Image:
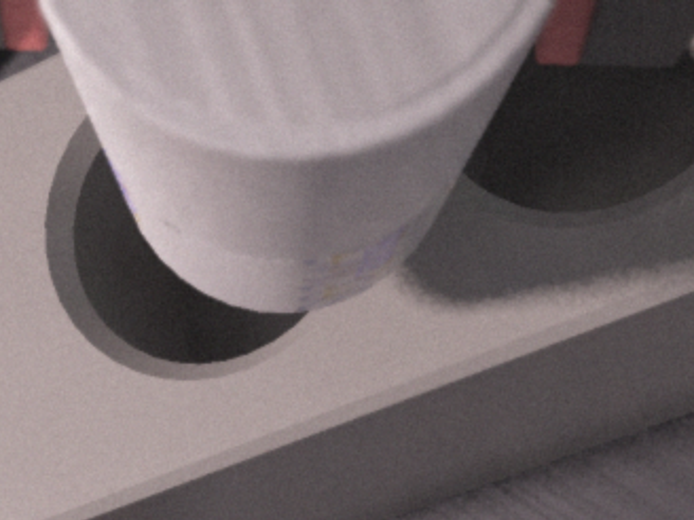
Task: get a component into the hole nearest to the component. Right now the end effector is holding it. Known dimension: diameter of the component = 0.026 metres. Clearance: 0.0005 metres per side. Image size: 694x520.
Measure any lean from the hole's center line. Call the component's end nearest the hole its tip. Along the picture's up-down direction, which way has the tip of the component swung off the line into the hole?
Upward

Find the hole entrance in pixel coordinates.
[201, 210]

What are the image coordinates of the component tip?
[285, 144]

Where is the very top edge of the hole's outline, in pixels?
[201, 66]

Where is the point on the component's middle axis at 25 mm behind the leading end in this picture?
[289, 40]

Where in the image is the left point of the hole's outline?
[64, 228]

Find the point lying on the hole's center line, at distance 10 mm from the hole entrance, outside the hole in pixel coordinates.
[162, 169]

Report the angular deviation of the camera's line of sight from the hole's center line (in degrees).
28 degrees

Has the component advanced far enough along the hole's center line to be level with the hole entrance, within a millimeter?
No

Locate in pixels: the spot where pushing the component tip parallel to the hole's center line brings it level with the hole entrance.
[330, 208]
